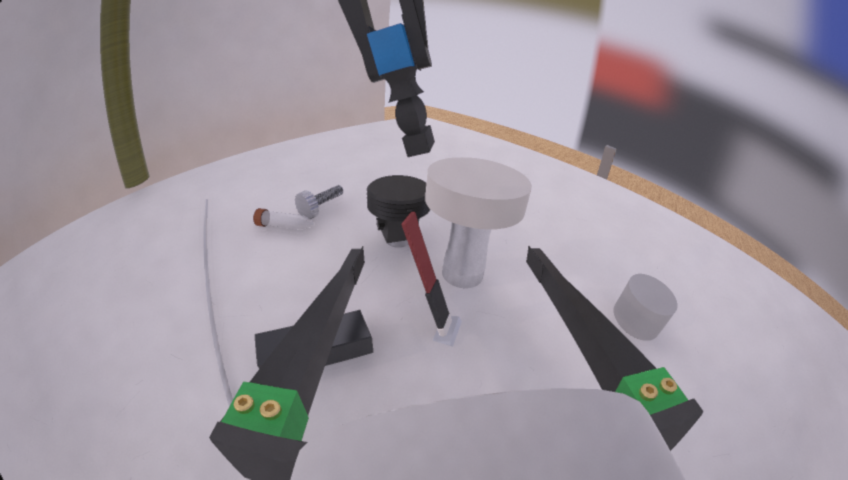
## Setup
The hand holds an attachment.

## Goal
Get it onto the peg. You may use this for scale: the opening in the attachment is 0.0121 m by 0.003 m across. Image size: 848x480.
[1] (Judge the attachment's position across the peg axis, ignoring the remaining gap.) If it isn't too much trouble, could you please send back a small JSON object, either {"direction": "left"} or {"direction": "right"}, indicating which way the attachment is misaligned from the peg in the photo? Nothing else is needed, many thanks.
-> {"direction": "right"}

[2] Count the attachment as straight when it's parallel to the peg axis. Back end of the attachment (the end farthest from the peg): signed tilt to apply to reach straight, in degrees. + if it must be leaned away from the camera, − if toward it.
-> 2°

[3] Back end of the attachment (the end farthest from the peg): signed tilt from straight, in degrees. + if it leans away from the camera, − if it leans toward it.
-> -2°

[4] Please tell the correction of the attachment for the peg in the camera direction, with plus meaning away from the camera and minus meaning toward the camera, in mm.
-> -4 mm

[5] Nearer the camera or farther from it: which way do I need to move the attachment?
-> Nearer the camera.

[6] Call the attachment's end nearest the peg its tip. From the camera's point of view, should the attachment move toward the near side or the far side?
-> Toward the near side.
